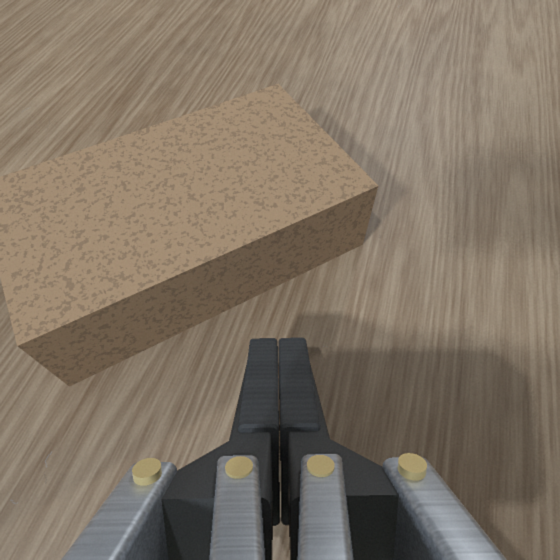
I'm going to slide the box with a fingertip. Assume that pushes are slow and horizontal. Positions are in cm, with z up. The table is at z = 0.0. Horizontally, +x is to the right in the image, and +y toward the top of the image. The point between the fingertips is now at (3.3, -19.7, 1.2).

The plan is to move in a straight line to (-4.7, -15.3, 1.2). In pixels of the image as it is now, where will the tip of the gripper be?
(54, 257)

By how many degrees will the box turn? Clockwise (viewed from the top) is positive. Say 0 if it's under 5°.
38
